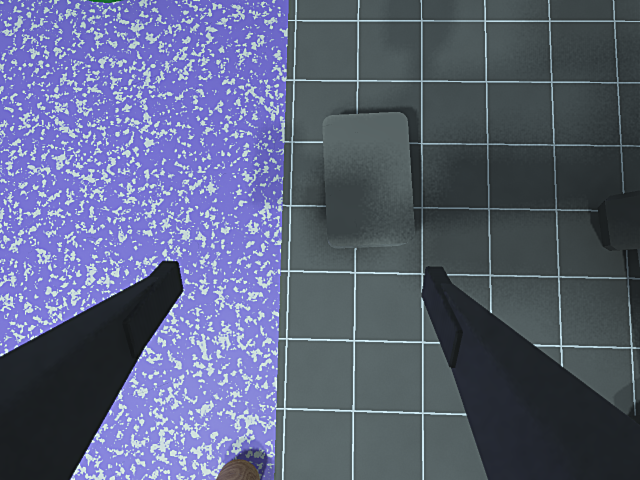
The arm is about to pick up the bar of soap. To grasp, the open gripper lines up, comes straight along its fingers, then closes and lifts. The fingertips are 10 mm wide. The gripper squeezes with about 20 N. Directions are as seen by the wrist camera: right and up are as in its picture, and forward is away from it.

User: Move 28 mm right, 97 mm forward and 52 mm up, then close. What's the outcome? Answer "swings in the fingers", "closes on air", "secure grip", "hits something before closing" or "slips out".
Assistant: secure grip
